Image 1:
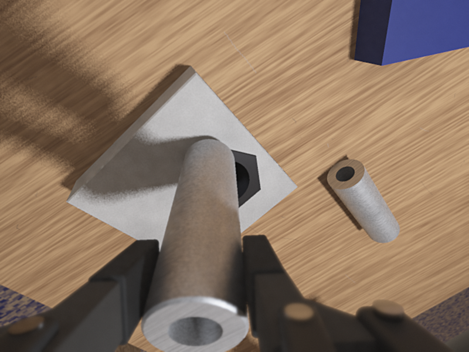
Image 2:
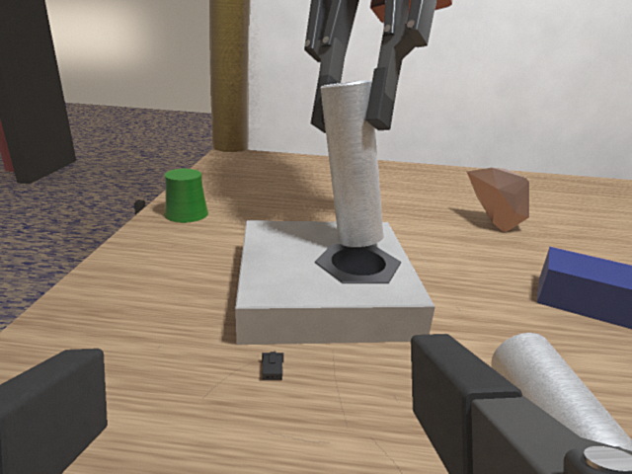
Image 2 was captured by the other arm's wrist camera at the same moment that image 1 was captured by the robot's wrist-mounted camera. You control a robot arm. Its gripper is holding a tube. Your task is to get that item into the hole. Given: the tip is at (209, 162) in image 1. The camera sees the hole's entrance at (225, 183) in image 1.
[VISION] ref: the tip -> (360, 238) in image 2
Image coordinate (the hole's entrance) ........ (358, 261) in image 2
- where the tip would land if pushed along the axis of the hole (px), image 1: (208, 158)
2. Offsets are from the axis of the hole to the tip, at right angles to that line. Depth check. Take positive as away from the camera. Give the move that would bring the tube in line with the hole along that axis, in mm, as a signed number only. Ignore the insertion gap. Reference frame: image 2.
-23.7
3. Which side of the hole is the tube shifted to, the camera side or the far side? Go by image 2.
The far side, 23.7 mm.
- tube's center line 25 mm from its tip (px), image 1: (207, 184)
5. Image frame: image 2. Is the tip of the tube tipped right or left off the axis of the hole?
right
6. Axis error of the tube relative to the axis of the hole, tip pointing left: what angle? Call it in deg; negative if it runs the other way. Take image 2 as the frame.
-11
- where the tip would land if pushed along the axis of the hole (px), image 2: (360, 245)
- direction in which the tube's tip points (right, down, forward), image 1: [-0.04, -0.53, 0.85]
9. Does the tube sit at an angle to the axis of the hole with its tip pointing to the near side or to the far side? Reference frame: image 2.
near side
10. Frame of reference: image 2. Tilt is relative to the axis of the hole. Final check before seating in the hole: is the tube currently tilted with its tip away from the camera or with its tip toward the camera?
It is tilted with its tip 5° toward the camera.
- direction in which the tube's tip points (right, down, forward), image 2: [0.13, 0.93, 0.34]
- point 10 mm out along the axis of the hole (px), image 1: (228, 191)
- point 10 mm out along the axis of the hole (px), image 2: (360, 247)
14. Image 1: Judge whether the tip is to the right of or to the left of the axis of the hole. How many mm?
4.3 mm left
